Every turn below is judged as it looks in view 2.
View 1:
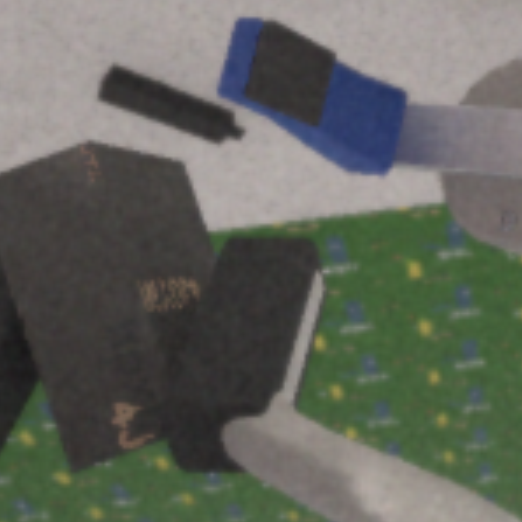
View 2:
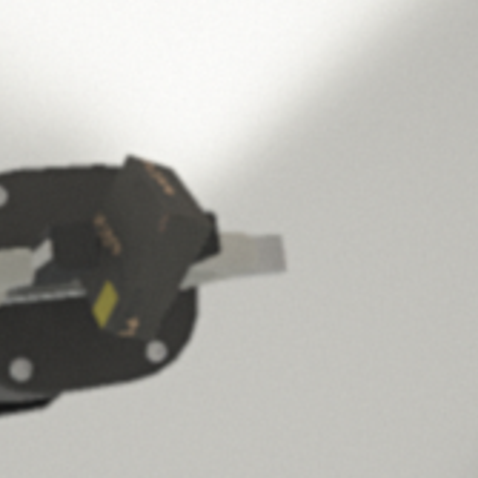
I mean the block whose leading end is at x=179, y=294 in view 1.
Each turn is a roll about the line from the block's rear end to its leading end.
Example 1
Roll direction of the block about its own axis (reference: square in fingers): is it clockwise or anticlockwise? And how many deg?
clockwise, 20°

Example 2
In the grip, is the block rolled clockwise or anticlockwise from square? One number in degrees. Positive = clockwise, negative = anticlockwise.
20
